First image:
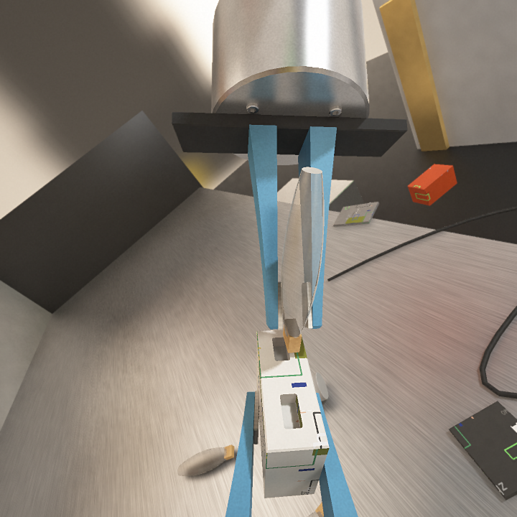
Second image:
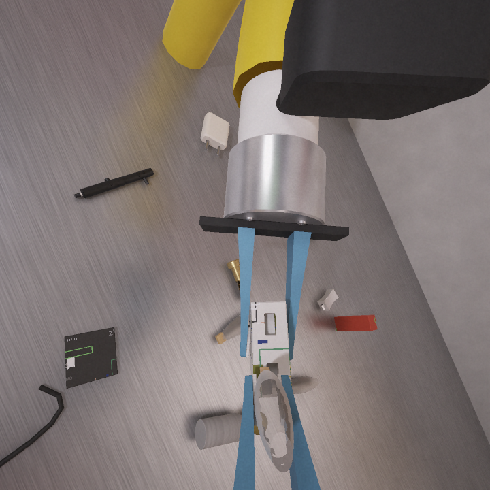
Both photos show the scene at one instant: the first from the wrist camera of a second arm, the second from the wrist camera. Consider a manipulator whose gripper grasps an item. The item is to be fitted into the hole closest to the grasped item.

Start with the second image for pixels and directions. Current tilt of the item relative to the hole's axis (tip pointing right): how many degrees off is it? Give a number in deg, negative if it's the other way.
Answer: 1.8
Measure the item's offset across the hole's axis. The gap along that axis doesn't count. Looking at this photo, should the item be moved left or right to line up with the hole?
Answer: It should be moved right.
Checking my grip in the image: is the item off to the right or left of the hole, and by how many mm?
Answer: Left, 4 mm
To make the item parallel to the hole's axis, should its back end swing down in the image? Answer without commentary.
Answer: no
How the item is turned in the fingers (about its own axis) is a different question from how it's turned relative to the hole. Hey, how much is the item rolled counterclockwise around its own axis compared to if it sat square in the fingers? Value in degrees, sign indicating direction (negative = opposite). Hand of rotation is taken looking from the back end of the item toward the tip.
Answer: 4.1
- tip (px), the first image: x=290, y=343
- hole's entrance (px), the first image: x=280, y=348
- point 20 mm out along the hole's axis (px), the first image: x=283, y=316
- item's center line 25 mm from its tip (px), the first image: x=296, y=297
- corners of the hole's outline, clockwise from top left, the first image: x=271, y=337, x=286, y=337, x=290, y=360, x=275, y=361
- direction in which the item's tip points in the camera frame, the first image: [-0.03, 0.87, 0.49]
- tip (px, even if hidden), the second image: x=265, y=377
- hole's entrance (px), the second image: x=272, y=375
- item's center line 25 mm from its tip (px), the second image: x=268, y=392
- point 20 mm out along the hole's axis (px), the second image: x=277, y=382
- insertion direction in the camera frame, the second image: [-0.02, 0.30, 0.95]
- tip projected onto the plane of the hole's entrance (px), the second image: x=264, y=377
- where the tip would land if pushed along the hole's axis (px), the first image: x=290, y=346
